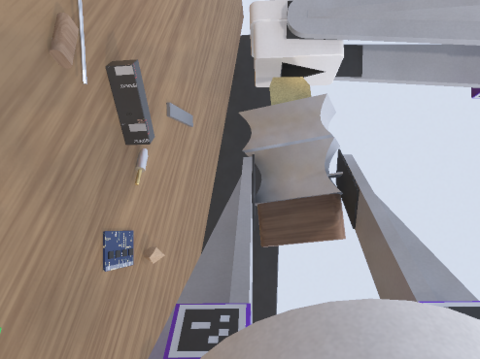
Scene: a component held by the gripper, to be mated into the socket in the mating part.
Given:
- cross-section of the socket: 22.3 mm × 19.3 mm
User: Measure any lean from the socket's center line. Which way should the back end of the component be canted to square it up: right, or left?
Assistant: It should be canted left.
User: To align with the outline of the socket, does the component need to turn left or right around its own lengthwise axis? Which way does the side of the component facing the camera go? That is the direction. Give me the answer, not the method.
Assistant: Right
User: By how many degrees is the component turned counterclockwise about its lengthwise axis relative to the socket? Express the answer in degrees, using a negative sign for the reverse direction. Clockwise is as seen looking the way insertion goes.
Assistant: 18
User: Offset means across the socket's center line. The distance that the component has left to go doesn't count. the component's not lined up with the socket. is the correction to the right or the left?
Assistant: to the right
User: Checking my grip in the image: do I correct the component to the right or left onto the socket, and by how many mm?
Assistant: Right, 5 mm
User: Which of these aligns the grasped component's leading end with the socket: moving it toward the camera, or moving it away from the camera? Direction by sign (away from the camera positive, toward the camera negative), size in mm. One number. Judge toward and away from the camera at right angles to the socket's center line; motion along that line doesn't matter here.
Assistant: 4
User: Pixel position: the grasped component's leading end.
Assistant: [285, 80]
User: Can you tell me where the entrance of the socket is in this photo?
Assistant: [295, 72]
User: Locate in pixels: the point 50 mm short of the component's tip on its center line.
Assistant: [297, 192]
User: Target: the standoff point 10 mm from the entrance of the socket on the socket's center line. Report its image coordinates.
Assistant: [296, 94]
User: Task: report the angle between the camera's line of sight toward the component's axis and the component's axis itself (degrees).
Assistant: 68°
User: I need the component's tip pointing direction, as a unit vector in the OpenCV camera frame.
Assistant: [-0.09, -0.99, 0.11]
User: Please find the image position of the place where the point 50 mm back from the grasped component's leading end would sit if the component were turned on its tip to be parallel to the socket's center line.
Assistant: [288, 193]
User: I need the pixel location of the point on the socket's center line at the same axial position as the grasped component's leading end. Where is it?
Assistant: [296, 83]
